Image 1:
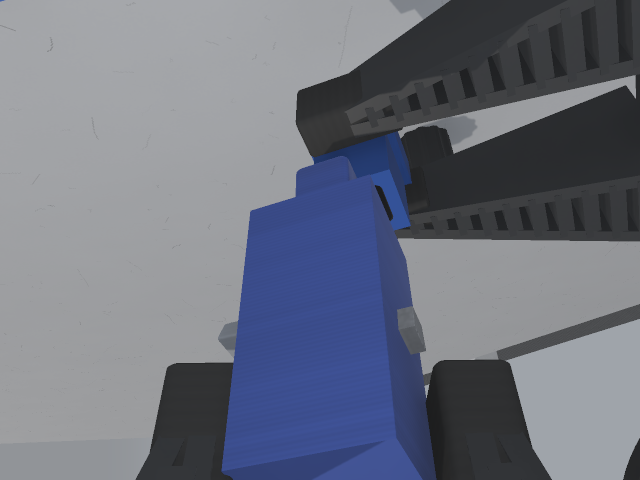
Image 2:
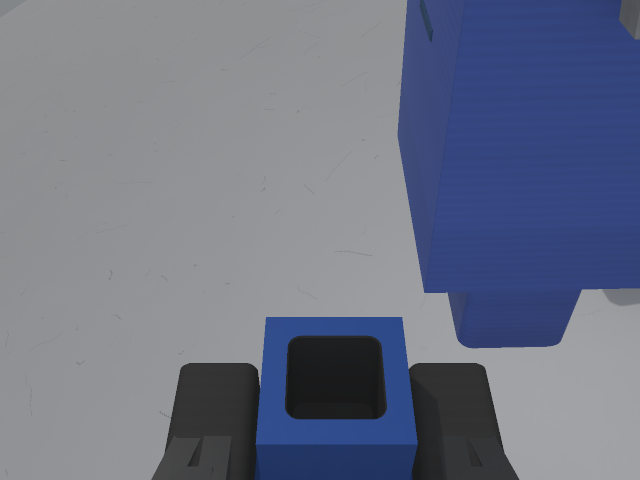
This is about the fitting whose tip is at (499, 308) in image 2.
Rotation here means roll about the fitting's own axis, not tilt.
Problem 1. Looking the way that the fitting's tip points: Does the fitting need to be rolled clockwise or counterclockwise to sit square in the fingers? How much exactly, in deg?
Clockwise, 21°

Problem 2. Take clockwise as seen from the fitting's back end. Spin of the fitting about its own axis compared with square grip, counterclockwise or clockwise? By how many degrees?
Counterclockwise, 21°

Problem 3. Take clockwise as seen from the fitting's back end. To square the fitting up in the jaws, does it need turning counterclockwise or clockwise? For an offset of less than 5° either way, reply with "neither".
Clockwise

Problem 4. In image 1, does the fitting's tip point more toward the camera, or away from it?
Away

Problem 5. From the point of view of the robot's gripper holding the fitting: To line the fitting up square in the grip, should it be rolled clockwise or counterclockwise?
Clockwise
